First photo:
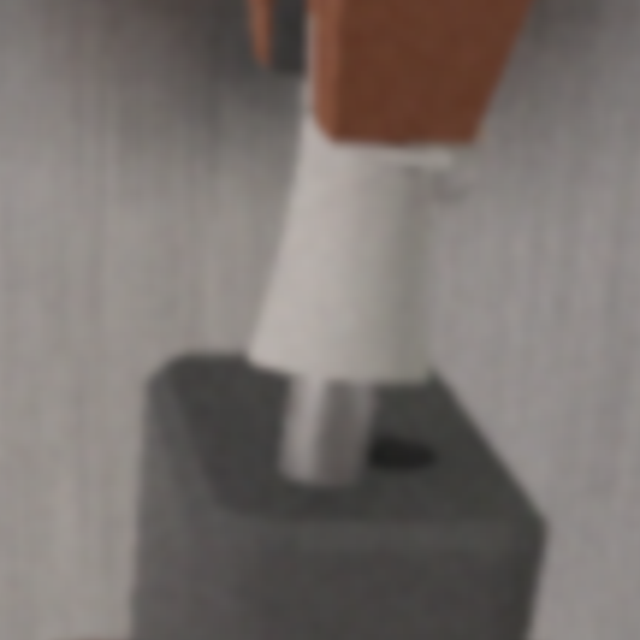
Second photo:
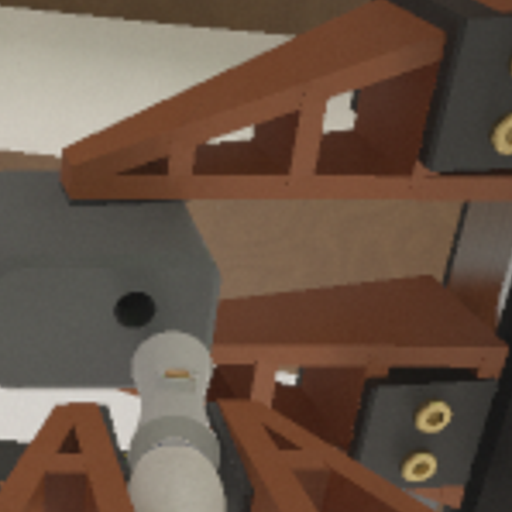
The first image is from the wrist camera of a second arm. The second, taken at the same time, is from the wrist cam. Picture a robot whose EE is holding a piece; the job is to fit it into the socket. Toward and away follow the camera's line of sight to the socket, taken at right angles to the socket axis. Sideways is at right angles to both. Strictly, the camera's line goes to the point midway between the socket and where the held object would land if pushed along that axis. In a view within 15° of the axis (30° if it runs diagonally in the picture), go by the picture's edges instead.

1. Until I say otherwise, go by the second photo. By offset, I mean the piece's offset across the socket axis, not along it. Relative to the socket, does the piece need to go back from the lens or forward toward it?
Forward toward the lens, 5.9 mm.

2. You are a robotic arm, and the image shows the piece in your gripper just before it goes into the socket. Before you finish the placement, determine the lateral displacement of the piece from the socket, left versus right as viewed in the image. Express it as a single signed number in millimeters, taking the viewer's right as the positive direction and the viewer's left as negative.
+2.3 mm

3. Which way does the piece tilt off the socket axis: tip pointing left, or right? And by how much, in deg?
Right, 8°

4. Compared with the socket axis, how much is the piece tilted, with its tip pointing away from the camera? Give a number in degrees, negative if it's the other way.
9

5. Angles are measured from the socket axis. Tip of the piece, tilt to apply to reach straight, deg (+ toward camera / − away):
9°

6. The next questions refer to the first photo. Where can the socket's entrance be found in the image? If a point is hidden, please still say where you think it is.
[390, 453]

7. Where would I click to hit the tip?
[320, 477]

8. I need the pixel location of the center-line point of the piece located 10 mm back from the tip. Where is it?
[351, 273]

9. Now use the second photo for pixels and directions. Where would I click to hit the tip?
[171, 347]

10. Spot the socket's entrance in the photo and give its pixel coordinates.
[134, 310]

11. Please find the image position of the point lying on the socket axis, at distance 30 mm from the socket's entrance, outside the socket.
[189, 465]

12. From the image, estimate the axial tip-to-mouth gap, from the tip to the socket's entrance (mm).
0.6 mm

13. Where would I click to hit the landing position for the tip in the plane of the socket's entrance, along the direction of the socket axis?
[170, 344]

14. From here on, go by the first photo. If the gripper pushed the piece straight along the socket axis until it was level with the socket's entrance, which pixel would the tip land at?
[319, 487]
